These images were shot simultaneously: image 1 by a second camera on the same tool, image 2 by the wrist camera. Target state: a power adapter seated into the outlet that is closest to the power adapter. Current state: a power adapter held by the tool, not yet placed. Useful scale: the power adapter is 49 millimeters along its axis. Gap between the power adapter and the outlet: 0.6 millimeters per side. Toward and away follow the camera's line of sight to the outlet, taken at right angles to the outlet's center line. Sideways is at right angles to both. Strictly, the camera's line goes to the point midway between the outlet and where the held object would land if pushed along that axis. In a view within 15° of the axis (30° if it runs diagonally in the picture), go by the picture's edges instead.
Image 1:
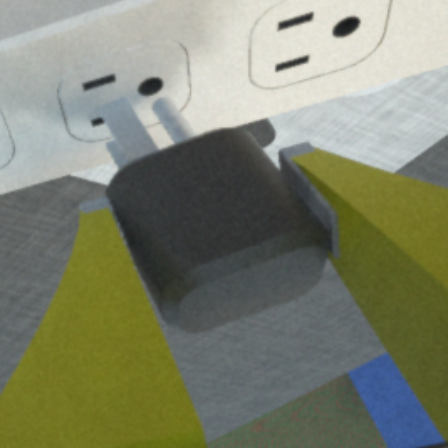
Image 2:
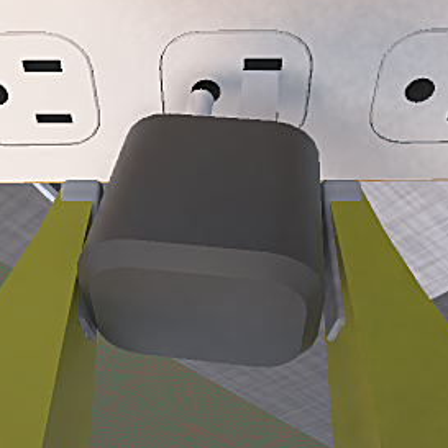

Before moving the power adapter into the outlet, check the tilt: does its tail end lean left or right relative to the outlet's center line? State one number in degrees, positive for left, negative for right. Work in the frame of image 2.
6.9

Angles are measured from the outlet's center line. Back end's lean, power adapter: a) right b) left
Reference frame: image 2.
b

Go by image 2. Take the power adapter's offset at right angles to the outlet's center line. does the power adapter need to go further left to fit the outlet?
no

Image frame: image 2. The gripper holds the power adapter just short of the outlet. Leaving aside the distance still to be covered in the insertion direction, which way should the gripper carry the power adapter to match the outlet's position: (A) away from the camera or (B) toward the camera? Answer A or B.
A

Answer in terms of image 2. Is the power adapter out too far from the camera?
No
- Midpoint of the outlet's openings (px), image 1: (125, 94)
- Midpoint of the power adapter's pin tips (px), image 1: (135, 113)
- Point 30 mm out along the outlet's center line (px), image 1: (169, 195)
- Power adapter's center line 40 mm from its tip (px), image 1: (226, 253)
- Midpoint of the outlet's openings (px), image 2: (235, 91)
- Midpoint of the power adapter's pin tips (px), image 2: (232, 100)
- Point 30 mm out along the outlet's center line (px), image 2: (241, 197)
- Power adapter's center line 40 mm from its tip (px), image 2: (205, 266)
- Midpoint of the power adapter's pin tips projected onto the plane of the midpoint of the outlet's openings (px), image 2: (231, 85)
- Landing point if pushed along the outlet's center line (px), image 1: (129, 97)
